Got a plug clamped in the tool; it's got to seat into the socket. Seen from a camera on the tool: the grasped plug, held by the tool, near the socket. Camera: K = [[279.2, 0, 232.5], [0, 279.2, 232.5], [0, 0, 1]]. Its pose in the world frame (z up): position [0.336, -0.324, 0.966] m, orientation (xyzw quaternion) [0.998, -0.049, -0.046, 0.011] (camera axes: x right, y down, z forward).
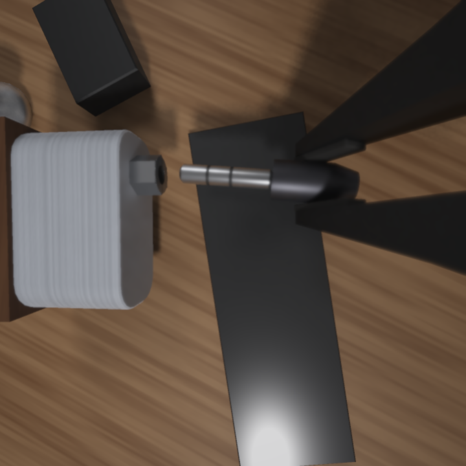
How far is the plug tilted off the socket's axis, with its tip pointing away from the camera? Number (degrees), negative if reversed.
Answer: 4
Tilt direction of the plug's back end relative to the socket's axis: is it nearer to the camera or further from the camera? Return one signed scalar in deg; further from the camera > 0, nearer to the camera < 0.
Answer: -4
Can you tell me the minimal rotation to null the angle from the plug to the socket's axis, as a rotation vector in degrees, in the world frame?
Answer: [0, 3, 6]
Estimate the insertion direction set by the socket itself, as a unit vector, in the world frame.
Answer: [-1.00, 0.10, 0.00]
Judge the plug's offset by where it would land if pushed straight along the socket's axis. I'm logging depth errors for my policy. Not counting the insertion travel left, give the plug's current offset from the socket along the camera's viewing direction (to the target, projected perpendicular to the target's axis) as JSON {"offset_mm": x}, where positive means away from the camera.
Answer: {"offset_mm": -3.2}
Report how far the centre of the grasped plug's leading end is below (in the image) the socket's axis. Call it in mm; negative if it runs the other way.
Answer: -0.4
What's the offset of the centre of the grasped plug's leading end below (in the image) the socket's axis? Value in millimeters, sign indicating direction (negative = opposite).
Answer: -0.4
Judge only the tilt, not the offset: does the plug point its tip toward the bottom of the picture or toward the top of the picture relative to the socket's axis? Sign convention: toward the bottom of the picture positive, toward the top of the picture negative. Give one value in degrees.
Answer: -5
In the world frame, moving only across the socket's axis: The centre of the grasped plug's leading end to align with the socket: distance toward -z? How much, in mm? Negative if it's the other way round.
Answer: 3.3
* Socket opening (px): [161, 175]
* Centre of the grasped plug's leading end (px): [181, 173]
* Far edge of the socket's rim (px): [164, 174]
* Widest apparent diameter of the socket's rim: 19 px
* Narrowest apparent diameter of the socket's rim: 6 px
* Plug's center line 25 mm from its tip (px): [256, 178]
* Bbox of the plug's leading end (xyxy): [179, 166, 183, 180]
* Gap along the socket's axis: 8.0 mm
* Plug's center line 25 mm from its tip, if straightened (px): [257, 171]
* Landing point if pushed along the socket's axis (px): [158, 173]
